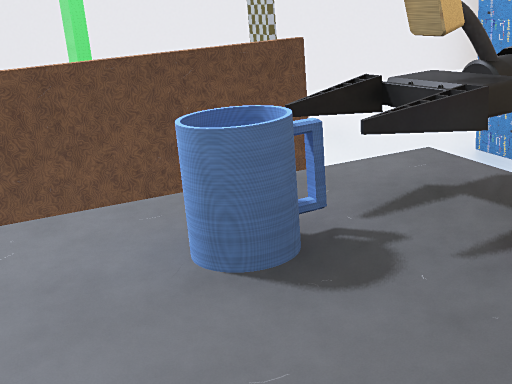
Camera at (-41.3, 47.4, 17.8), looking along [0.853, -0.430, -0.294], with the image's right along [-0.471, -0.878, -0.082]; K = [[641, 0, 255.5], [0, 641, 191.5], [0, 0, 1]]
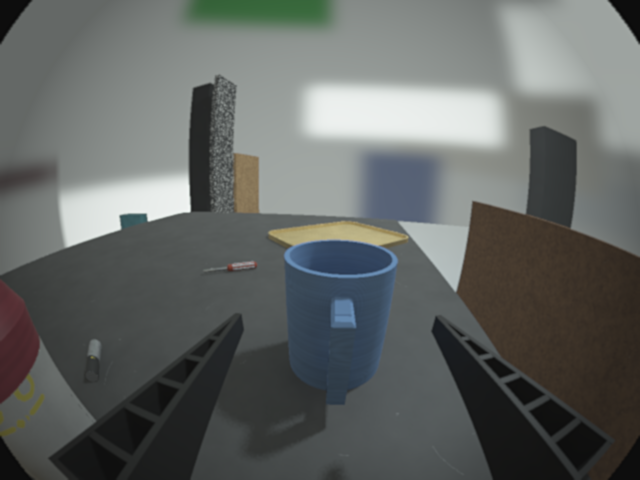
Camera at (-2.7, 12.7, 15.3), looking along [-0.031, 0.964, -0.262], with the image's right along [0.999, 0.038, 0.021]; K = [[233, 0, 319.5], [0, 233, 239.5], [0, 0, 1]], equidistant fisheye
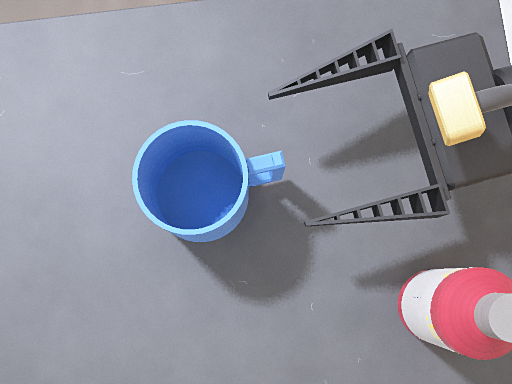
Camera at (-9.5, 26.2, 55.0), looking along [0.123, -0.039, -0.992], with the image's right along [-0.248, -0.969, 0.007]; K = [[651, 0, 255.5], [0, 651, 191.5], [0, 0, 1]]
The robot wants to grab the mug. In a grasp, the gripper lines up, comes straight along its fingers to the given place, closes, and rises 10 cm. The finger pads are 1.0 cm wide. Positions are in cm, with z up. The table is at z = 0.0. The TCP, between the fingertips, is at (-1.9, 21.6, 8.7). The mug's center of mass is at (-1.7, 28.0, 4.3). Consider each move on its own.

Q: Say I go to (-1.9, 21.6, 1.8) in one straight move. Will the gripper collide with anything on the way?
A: Yes

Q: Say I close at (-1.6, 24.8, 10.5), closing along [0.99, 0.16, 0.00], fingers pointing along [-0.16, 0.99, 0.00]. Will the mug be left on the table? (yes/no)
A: yes

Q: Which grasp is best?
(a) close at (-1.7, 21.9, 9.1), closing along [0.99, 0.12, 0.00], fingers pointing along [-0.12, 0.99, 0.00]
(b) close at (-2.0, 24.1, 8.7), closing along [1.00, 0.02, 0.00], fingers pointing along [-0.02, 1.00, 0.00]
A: (b)

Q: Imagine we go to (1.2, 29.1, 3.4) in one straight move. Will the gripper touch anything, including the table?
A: Yes

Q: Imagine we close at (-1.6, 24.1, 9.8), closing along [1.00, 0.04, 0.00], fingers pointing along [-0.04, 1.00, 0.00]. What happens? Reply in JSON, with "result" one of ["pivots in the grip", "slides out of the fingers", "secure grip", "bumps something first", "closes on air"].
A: {"result": "closes on air"}
